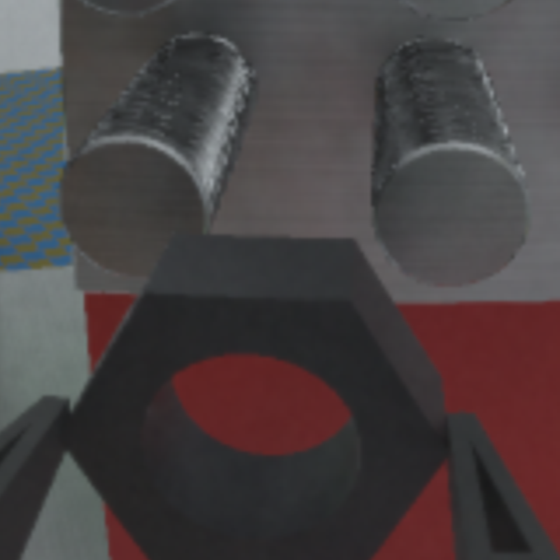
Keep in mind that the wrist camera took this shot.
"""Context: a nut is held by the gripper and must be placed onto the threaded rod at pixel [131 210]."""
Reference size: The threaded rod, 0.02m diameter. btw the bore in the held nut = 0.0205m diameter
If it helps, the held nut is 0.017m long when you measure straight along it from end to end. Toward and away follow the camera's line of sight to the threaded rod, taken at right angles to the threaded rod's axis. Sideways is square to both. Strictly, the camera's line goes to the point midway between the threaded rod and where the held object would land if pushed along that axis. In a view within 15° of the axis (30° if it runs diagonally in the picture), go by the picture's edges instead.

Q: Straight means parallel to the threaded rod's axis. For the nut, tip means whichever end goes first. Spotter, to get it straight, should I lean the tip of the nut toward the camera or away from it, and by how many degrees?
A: Toward the camera, 3.1°
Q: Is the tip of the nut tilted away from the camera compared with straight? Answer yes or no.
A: yes
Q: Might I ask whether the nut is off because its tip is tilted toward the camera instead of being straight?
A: No
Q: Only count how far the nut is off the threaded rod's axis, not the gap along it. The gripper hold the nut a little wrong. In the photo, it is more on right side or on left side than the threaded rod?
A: Right side
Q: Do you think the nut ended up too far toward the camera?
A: No
